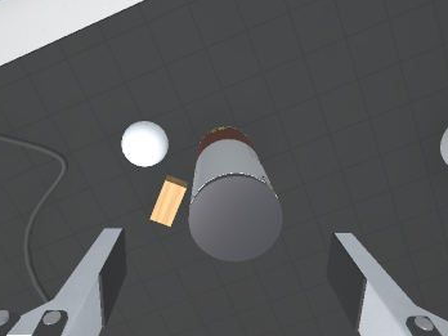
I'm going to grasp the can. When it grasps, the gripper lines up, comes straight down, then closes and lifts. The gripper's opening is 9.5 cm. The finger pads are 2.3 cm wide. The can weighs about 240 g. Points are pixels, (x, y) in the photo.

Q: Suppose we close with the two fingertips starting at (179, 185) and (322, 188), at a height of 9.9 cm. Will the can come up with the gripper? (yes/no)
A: yes
